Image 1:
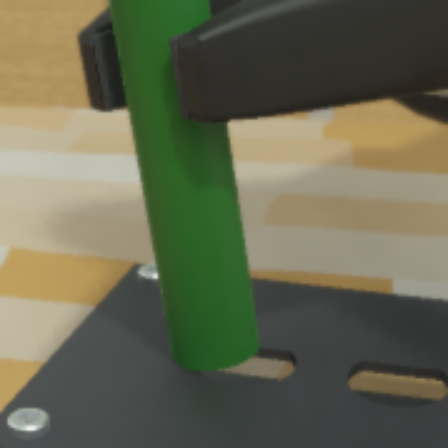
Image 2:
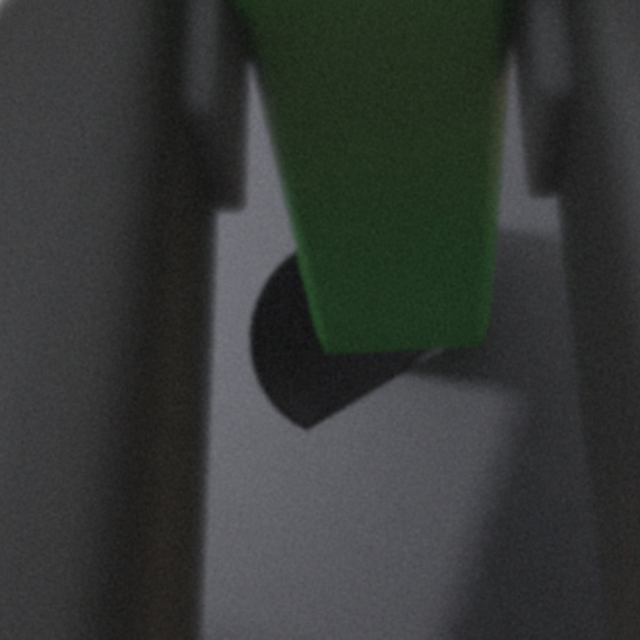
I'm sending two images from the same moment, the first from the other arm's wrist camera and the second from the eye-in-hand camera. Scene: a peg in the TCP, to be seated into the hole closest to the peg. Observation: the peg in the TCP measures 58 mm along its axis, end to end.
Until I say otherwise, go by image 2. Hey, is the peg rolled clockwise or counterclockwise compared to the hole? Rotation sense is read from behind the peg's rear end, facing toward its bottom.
Clockwise
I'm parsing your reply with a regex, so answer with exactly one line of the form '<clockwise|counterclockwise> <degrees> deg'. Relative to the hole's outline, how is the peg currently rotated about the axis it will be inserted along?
clockwise 26.2 deg
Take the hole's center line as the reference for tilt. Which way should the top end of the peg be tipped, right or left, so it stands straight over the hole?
It should be tipped left.
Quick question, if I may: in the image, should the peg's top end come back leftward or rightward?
It should come back 5.8° leftward.
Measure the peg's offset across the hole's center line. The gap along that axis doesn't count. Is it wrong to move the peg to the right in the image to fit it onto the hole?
Yes
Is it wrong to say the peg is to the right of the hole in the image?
No
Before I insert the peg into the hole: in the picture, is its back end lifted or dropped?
Lifted
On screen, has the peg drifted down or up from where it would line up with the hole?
Up
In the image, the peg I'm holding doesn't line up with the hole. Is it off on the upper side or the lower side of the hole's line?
upper
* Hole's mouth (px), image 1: [245, 360]
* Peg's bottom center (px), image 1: [216, 348]
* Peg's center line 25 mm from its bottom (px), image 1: [191, 194]
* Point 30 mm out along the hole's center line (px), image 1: [250, 169]
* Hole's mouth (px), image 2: [348, 332]
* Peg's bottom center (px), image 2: [401, 299]
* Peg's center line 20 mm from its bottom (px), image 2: [392, 188]
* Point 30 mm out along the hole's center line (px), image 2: [259, 222]
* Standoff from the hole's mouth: 1 mm
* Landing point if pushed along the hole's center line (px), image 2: [403, 302]
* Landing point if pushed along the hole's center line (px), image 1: [215, 355]
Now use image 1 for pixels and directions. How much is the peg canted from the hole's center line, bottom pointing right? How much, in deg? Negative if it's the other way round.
+8.9
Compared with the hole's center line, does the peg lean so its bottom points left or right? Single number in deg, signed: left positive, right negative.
-8.9
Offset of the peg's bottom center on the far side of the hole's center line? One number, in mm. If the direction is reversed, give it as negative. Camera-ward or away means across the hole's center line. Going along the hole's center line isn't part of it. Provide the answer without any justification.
+1
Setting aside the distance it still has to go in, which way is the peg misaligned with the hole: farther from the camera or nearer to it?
Farther
